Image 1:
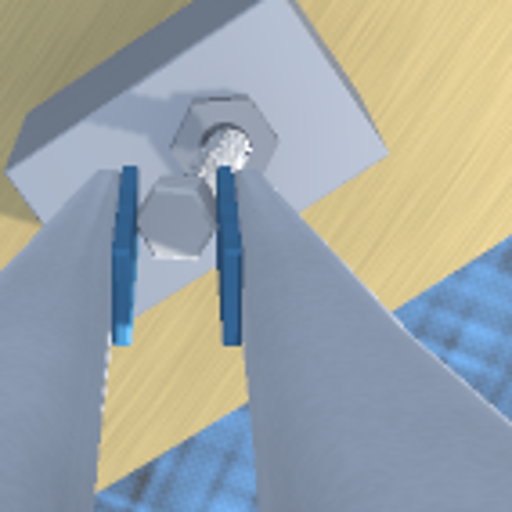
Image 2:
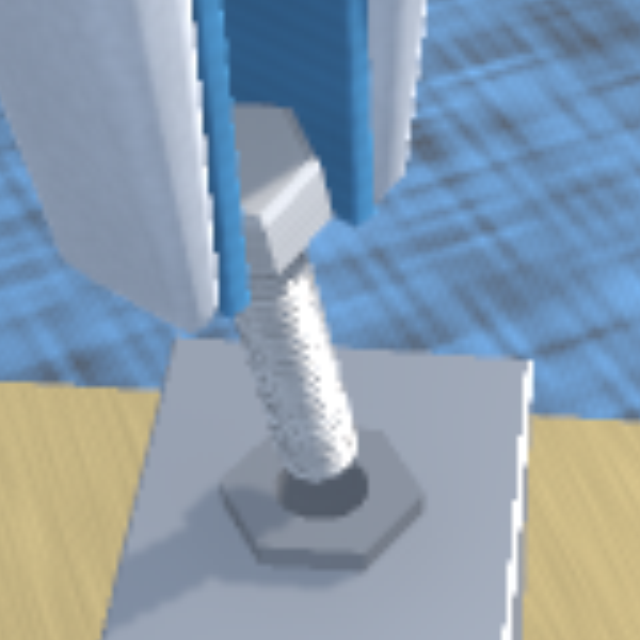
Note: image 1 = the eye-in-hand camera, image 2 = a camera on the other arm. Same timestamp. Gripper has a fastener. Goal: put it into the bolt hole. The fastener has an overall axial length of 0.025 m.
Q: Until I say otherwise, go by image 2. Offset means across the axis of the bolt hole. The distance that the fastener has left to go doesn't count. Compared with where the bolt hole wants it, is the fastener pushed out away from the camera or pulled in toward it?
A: Pushed out
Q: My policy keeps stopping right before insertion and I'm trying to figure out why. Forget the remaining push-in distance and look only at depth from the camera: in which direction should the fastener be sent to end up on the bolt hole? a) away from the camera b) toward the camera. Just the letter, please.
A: b
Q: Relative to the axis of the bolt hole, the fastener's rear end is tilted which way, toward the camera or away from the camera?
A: Toward
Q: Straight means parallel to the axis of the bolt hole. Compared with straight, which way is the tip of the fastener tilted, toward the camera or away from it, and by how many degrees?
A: Away from the camera, 13°
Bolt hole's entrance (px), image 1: [224, 146]
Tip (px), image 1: [229, 148]
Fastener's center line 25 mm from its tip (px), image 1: [173, 225]
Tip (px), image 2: [318, 448]
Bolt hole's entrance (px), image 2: [321, 486]
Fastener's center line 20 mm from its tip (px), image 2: [252, 226]
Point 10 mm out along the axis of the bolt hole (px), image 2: [312, 356]
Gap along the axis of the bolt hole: 0.2 cm
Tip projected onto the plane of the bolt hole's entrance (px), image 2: [320, 478]
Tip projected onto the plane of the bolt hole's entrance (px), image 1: [229, 142]
